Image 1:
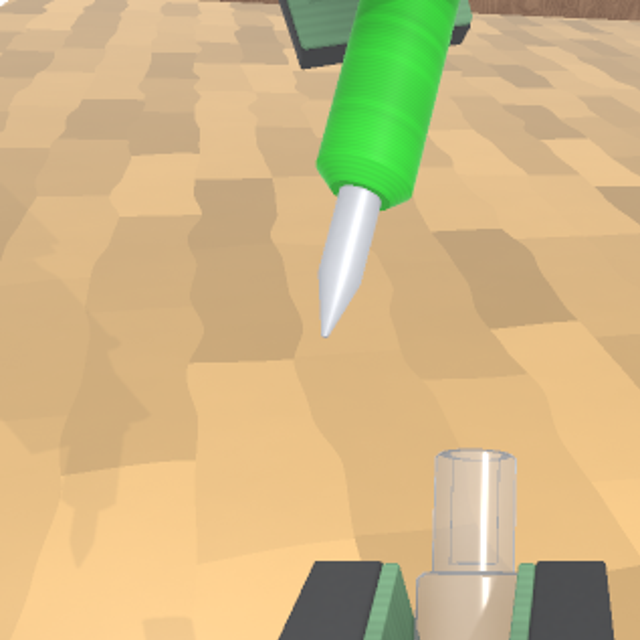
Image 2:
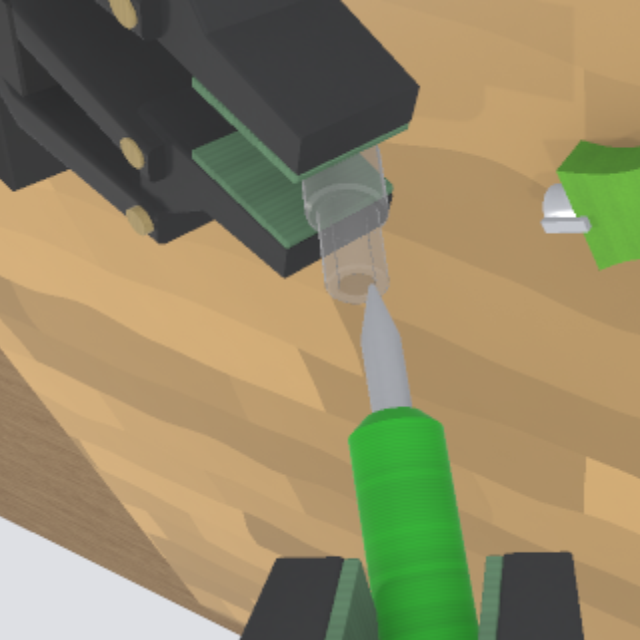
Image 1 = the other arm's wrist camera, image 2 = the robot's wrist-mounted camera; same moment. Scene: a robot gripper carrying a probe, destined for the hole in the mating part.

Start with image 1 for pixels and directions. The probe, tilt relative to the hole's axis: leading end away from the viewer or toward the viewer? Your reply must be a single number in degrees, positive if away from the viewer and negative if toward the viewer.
-1
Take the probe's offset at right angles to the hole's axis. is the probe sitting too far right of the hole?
no
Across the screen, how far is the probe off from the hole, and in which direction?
15.9 mm to the left
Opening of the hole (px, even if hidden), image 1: x=476, y=455
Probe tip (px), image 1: x=324, y=336
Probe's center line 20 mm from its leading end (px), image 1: x=368, y=165
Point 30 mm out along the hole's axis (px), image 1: x=483, y=185
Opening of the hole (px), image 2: x=357, y=286
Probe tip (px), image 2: x=371, y=285
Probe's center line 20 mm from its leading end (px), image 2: x=398, y=448
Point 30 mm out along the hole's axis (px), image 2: x=384, y=483
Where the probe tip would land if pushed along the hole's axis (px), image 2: x=360, y=203
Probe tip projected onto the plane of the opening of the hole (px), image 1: x=318, y=451
